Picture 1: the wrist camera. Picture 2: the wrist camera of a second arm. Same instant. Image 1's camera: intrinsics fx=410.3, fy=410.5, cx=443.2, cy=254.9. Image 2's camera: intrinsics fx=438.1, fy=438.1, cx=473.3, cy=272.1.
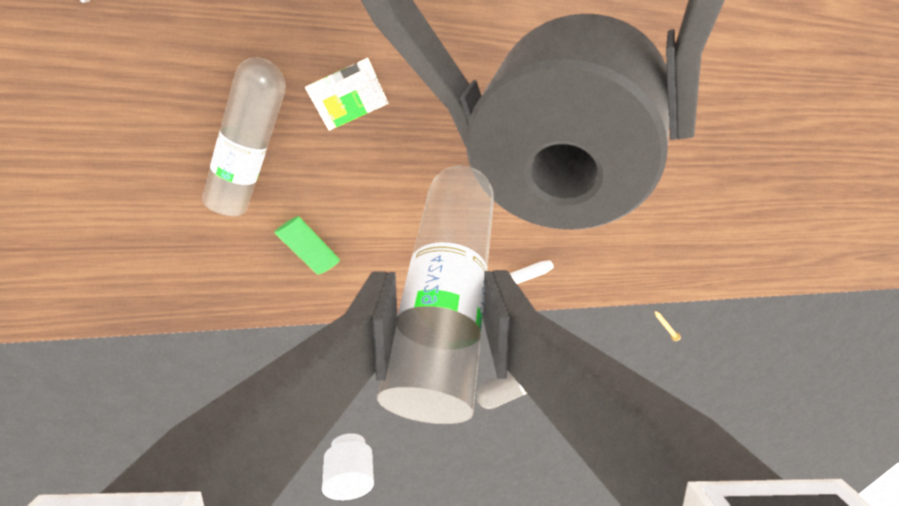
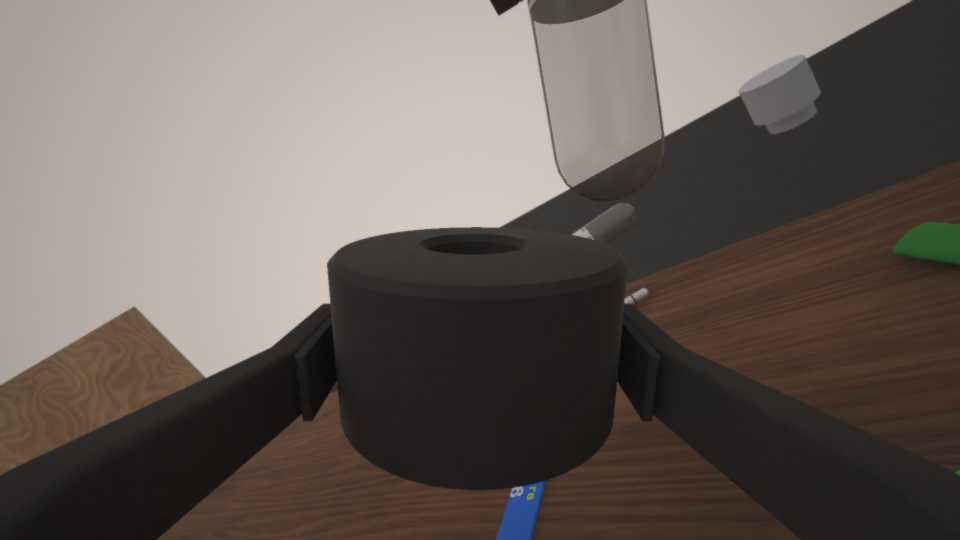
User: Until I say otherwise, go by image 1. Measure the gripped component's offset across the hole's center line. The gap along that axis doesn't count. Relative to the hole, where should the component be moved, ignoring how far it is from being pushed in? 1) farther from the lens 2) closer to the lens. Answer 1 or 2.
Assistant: 2
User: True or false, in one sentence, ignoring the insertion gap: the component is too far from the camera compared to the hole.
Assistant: True, it is too far from the camera.
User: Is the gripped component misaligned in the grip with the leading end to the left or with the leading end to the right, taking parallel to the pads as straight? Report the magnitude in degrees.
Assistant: 9° right
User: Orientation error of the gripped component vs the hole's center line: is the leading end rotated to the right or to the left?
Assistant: left
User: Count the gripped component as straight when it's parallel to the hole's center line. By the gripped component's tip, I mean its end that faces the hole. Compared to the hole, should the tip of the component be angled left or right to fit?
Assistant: Right.
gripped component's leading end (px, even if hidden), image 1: (464, 178)
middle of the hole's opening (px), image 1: (562, 175)
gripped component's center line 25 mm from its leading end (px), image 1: (455, 225)
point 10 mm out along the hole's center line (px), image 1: (557, 192)
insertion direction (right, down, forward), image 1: [0.36, -0.72, 0.60]
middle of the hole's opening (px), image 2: (473, 242)
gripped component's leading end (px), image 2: (614, 199)
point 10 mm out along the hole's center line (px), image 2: (473, 204)
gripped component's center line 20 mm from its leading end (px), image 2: (601, 110)
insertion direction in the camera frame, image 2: [0.00, 0.97, 0.25]
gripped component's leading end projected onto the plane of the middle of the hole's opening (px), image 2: (610, 252)
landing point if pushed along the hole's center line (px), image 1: (474, 159)
